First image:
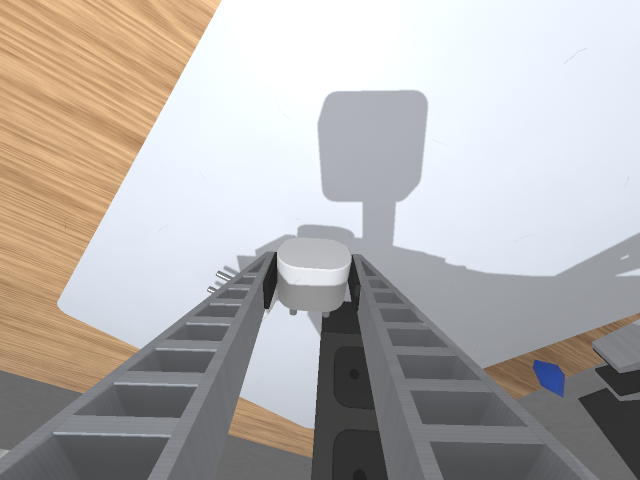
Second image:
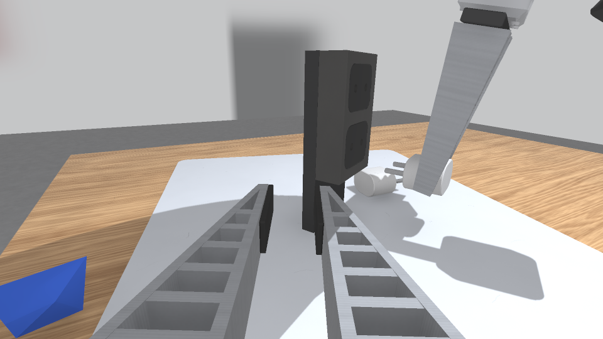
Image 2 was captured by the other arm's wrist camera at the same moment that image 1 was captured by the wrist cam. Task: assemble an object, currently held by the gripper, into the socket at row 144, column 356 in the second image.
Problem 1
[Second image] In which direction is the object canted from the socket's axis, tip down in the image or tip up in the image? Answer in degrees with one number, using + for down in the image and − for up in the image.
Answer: 0

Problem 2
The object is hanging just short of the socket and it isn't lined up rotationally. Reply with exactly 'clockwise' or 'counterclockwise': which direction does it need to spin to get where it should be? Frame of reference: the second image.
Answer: clockwise

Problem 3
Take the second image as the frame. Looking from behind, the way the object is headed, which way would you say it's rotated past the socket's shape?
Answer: Counterclockwise.

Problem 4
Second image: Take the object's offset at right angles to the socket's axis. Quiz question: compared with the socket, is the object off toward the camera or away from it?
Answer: Away from it

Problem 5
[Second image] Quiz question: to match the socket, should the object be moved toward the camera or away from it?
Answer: Toward it

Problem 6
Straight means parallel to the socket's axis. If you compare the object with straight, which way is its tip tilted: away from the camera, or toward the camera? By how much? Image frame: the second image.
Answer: Away from the camera, 4 degrees

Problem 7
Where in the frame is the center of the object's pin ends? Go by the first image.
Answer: (309, 314)

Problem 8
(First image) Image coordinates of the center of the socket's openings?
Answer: (372, 375)

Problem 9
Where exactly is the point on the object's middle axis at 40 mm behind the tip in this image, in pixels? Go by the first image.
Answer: (313, 261)

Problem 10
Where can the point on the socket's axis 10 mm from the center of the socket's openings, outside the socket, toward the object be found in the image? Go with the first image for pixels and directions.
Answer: (374, 364)

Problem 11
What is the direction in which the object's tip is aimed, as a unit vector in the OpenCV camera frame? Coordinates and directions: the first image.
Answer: [-0.08, 0.82, 0.57]

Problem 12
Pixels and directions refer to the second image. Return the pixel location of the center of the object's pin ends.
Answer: (389, 166)

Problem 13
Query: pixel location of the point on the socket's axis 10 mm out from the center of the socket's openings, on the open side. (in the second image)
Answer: (369, 146)

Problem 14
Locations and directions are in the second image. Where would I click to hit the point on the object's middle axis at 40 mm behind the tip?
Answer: (439, 175)

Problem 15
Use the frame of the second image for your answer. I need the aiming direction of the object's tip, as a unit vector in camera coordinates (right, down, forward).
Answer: [-0.81, -0.18, 0.56]

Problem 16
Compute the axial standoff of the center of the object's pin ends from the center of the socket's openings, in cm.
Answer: 1.66 cm

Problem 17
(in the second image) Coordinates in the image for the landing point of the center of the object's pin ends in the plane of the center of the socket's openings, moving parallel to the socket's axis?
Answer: (370, 163)

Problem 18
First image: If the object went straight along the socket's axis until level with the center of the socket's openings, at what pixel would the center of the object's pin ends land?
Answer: (309, 331)

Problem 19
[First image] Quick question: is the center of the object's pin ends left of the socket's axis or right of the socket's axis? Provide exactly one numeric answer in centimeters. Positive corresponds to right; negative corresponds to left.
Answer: -3.82

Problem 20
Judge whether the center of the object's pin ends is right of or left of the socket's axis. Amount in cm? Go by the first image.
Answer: Left, 3.82 cm
